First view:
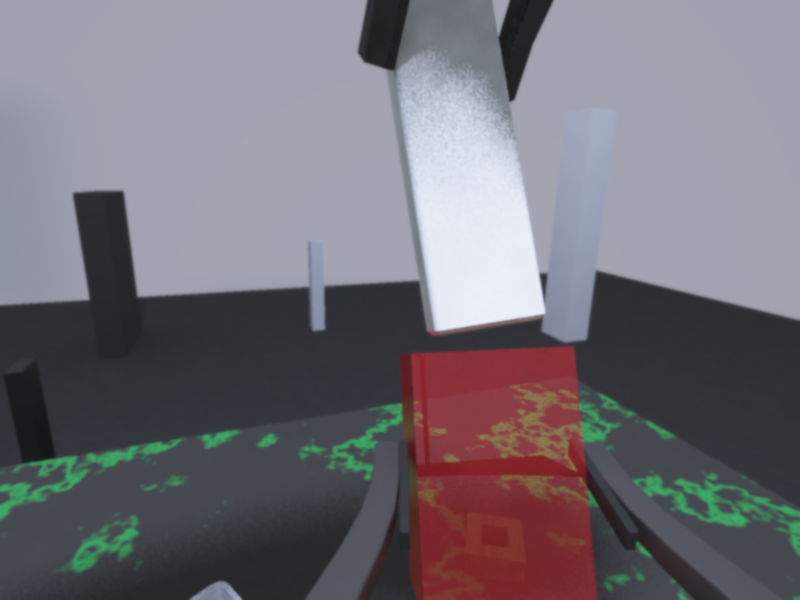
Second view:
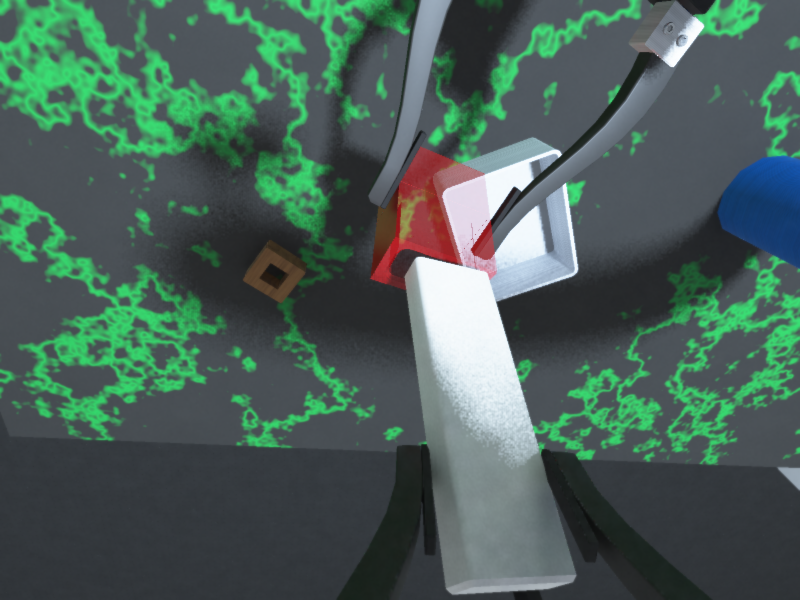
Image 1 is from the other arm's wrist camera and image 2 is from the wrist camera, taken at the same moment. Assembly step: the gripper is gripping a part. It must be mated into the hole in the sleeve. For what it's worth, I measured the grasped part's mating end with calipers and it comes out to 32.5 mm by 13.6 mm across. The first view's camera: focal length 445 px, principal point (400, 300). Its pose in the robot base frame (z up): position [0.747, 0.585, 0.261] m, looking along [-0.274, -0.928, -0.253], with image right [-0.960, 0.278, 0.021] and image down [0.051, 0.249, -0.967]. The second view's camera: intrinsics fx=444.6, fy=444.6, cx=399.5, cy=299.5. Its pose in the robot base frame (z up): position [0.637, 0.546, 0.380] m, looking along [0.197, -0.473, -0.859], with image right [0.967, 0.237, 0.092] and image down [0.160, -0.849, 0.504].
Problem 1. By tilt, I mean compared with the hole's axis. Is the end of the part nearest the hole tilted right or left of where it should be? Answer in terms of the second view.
left
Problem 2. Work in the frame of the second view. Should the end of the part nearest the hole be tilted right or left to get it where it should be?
right
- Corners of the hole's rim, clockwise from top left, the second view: (402, 249), (480, 275), (459, 299), (385, 275)
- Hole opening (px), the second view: (432, 275)
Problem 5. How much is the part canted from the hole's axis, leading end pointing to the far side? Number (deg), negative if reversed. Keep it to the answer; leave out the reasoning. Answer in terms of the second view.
0
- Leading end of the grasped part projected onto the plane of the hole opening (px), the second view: (445, 261)
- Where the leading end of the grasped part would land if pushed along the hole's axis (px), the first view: (487, 350)
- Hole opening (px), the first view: (479, 350)
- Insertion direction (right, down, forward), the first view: [0.05, 0.99, -0.13]
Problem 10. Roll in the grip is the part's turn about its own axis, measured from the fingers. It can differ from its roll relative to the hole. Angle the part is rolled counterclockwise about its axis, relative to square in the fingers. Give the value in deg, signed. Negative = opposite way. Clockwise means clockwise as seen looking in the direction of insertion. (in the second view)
-21
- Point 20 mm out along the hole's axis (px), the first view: (475, 287)
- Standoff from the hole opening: 6.8 mm
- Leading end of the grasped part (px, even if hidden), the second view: (445, 273)
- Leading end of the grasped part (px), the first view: (485, 326)
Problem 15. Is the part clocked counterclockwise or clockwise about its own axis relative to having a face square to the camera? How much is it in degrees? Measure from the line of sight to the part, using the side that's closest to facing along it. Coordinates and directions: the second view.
35° clockwise
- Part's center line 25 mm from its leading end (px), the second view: (456, 322)
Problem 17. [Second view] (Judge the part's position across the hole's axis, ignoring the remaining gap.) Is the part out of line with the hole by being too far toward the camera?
Yes
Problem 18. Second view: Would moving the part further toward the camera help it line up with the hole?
No
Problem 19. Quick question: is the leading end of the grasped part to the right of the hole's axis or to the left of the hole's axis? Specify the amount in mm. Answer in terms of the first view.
2.2 mm right
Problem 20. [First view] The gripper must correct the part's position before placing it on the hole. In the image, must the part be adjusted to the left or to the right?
To the left
